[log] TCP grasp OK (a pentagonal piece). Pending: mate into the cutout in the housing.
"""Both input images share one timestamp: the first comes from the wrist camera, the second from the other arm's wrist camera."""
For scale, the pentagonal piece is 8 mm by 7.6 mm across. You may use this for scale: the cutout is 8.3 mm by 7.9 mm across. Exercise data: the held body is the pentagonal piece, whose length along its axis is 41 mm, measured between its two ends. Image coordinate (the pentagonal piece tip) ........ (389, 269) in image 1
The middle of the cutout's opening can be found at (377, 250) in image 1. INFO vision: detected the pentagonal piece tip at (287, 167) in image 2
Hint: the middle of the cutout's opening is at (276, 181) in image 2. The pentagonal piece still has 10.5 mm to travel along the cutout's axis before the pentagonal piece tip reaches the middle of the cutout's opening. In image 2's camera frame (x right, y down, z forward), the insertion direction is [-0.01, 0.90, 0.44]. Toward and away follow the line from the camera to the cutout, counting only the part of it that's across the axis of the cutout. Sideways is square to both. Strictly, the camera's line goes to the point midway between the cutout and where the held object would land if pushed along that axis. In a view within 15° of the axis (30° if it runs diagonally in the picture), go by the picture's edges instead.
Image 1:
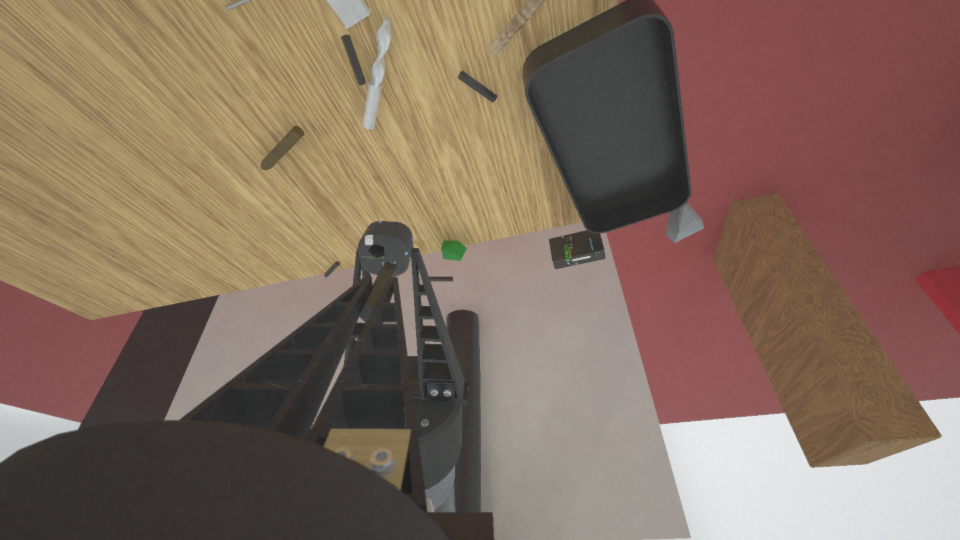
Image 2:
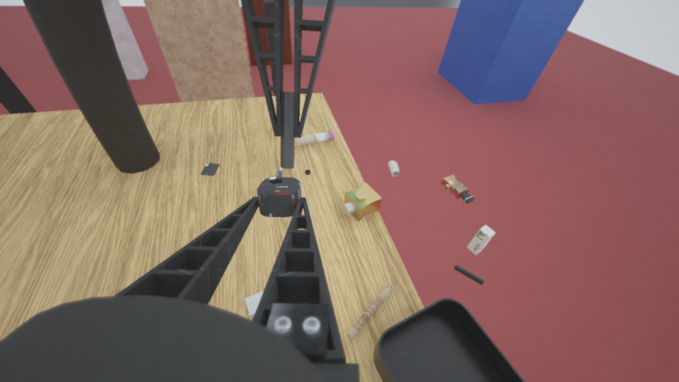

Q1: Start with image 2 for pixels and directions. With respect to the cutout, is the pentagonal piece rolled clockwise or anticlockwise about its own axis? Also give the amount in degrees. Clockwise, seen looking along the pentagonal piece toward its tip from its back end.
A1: 0°
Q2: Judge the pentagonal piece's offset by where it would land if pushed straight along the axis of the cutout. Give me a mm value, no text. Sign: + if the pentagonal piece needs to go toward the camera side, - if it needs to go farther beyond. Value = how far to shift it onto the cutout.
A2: -5.1
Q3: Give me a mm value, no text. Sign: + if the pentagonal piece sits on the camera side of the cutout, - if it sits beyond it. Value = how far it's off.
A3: 5.1
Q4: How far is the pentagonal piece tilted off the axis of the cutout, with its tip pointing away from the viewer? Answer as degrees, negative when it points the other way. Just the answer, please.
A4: -8
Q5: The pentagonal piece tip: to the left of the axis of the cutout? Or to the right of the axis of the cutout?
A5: Right
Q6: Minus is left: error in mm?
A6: 7.4 mm
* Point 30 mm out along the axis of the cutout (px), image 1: (359, 287)
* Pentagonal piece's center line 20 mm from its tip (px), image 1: (380, 288)
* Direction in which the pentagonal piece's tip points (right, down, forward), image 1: [-0.02, -0.42, 0.91]
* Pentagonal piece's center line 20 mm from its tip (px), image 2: (287, 132)
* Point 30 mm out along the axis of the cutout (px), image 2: (271, 132)
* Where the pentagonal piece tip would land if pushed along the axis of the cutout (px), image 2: (289, 183)
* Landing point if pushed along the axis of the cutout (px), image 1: (394, 257)
